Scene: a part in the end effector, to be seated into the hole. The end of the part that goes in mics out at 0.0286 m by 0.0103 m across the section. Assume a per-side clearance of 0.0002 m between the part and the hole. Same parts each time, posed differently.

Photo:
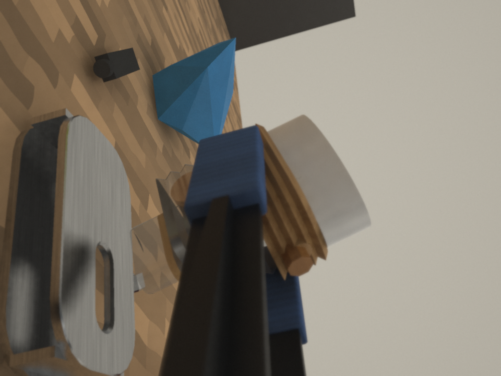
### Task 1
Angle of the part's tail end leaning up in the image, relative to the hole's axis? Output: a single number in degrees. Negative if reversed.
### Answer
12.5

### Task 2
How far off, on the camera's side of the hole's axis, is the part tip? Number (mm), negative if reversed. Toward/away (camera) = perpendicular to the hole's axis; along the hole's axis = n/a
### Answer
-4.0

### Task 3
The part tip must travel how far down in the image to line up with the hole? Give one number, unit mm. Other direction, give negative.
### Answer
5.4

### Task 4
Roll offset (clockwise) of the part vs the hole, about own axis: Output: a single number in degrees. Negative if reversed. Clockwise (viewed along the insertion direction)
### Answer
19.5

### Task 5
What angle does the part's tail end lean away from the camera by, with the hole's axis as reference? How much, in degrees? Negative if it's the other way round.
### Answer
5.7

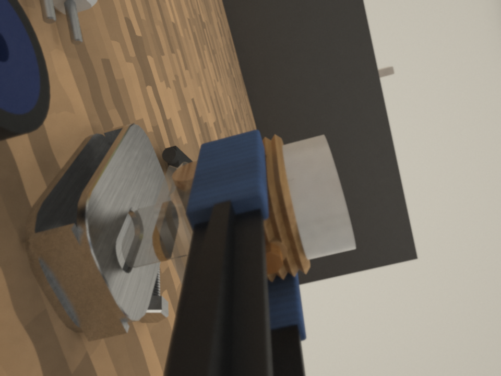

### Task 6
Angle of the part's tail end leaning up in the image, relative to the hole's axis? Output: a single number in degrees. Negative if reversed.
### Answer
0.0

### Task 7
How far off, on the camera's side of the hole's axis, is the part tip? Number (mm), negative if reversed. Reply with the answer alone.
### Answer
0.0

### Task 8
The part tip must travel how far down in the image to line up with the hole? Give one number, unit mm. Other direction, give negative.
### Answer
0.0

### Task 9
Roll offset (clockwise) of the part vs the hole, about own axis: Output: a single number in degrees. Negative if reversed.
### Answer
0.0

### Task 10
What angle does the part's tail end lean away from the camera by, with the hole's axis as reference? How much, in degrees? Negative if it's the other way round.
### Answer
0.0

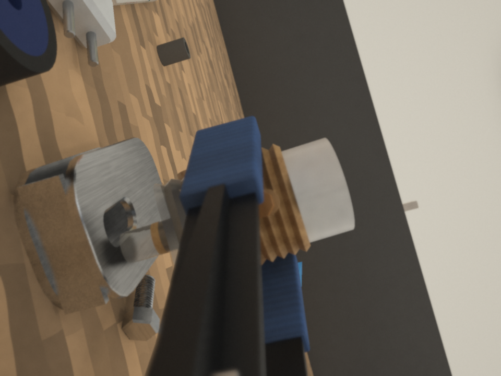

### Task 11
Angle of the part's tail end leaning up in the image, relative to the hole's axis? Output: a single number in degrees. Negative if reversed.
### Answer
2.0

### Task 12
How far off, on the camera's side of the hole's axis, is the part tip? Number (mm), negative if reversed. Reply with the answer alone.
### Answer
0.5

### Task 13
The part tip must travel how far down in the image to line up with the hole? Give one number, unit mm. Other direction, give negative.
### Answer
-9.9

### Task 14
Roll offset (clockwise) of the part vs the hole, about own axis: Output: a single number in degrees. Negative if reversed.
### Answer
14.8

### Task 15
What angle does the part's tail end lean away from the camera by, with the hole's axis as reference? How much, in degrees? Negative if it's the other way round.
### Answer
1.6

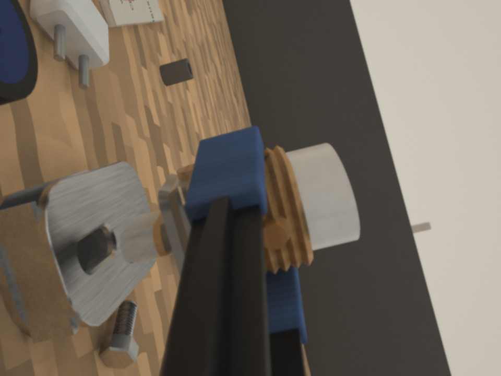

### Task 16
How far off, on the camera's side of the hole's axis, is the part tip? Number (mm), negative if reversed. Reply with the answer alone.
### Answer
-0.2

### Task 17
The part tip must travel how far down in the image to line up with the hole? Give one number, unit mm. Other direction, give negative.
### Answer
0.0

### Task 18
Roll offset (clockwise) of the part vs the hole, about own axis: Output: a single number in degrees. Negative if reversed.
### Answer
-4.5

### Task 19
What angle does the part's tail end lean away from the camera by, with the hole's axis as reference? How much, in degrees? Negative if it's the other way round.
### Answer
5.5

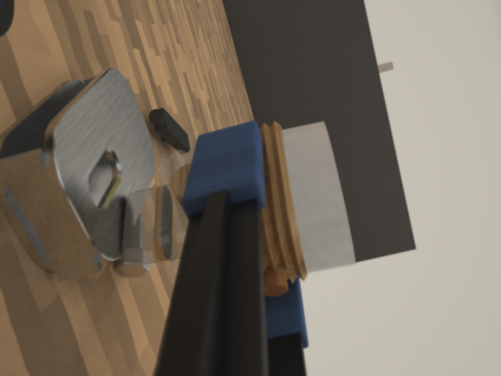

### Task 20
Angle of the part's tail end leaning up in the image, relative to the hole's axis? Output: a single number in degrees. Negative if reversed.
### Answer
-3.0

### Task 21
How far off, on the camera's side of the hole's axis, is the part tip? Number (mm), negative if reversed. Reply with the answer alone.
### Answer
-7.0

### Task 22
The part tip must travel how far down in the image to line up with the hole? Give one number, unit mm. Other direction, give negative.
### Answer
-18.4

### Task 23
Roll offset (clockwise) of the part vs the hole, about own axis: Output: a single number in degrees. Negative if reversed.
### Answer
-24.1

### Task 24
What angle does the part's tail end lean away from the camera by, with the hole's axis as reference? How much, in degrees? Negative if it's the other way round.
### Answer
0.3
